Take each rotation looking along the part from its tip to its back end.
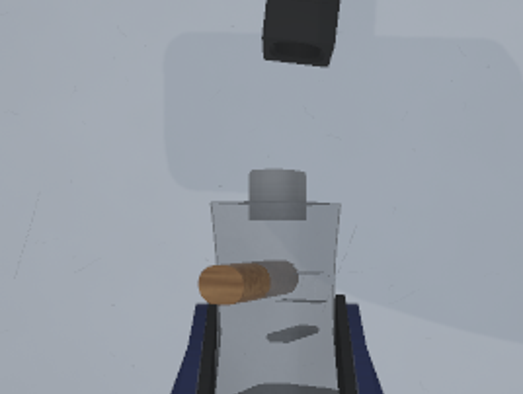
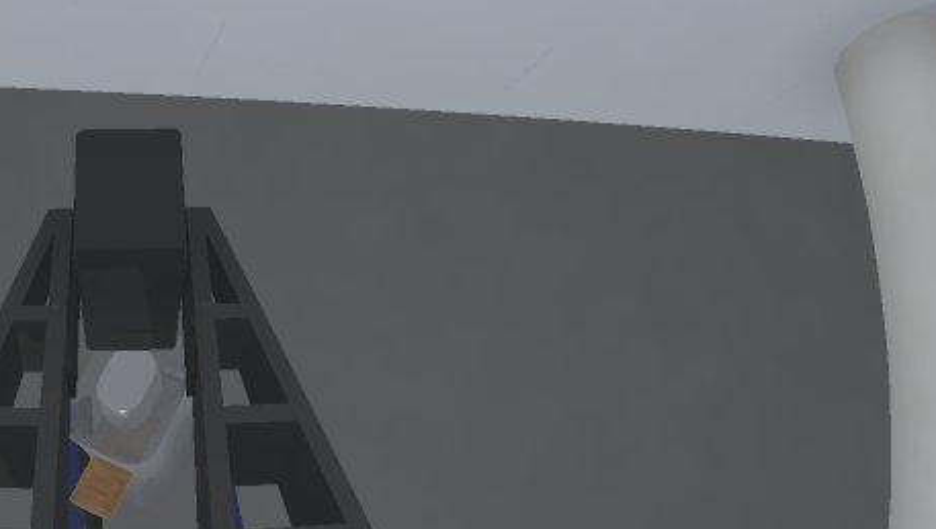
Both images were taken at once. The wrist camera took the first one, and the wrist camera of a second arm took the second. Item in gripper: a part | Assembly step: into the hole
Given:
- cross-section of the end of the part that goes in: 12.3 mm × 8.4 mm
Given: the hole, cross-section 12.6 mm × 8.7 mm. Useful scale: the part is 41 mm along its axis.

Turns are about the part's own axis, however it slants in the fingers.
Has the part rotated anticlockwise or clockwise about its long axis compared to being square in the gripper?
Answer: Clockwise
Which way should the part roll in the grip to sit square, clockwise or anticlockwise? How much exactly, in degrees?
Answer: Anticlockwise, 26.6 degrees
